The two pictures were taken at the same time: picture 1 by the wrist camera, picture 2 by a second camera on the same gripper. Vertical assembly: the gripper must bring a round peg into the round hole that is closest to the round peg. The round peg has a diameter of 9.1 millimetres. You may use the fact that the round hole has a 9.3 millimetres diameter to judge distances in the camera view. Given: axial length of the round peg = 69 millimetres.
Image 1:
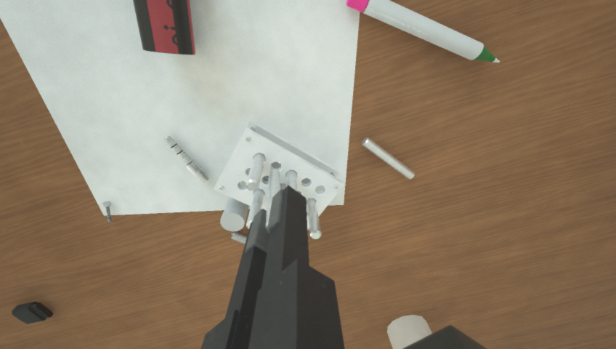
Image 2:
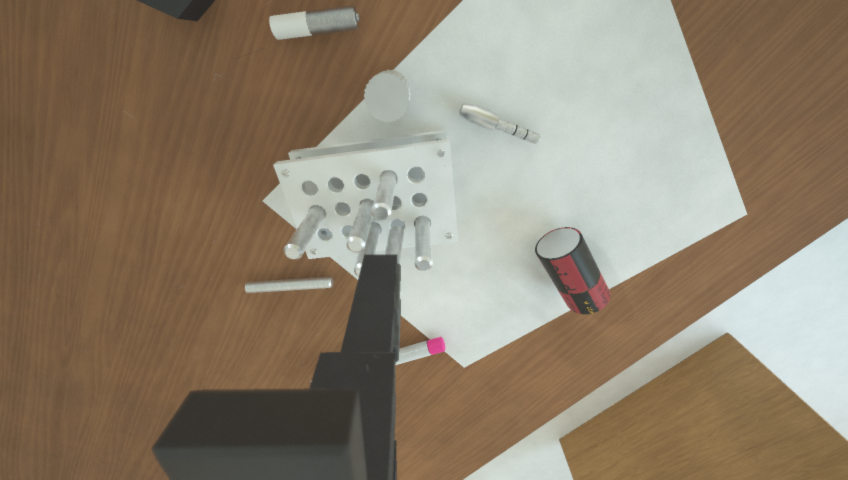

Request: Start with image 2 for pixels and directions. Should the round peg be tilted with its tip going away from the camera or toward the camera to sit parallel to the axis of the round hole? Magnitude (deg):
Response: away, 2.6°
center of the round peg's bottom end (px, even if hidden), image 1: [274, 173]
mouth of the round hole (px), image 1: [275, 167]
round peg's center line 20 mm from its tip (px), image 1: [274, 185]
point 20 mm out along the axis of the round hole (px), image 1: [274, 178]
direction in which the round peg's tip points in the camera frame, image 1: [-0.12, -0.46, 0.88]
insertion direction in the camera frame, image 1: [-0.07, -0.47, 0.88]
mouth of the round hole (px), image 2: [397, 226]
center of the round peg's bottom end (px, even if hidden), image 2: [396, 231]
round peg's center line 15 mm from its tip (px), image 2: [394, 245]
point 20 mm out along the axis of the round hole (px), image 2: [395, 242]
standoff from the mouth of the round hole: 9.2 mm
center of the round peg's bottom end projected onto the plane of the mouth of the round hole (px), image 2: [397, 224]
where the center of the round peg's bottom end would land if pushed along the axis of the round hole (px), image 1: [275, 168]
